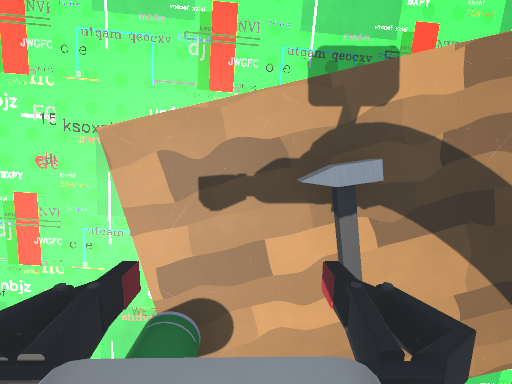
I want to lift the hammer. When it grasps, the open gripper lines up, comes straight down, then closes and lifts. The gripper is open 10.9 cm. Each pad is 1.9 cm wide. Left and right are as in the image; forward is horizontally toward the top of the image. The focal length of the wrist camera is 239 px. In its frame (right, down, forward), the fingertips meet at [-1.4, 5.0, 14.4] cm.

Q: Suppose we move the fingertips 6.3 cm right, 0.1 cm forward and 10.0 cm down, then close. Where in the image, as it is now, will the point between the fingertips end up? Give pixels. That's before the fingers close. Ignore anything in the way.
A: [301, 225]

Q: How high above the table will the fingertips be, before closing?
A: 1.2 cm

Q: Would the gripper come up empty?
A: Yes
